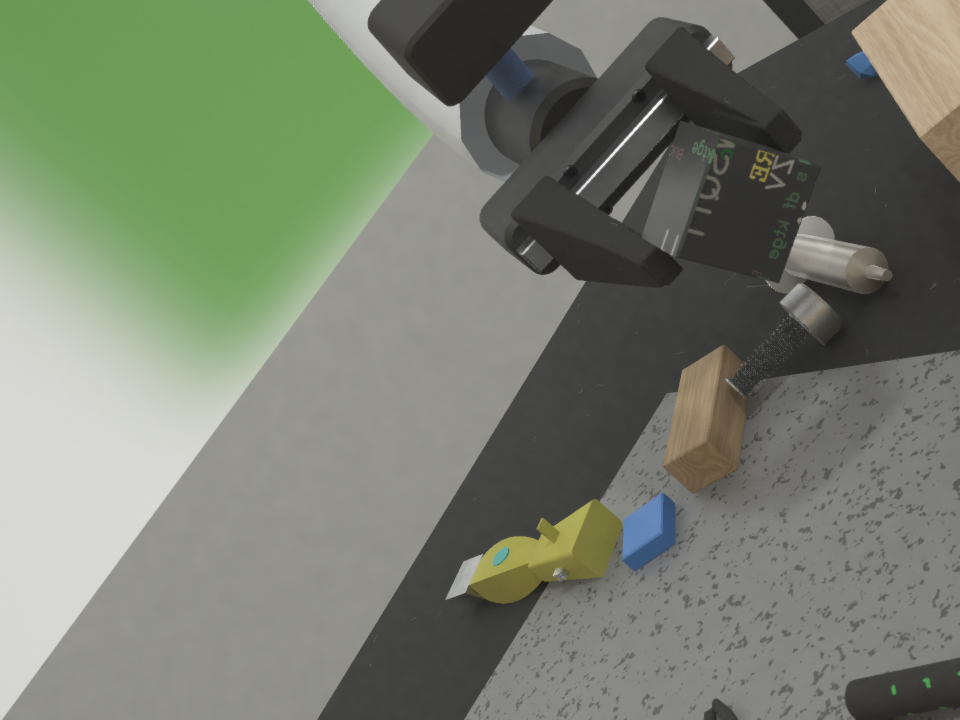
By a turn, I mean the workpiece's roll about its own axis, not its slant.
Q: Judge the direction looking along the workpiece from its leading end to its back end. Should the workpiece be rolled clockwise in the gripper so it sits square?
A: yes
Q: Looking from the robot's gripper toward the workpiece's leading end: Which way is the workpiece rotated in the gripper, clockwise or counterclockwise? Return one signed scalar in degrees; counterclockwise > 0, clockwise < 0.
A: -27
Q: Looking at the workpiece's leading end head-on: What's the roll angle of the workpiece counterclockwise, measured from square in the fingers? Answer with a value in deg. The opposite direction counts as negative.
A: 27
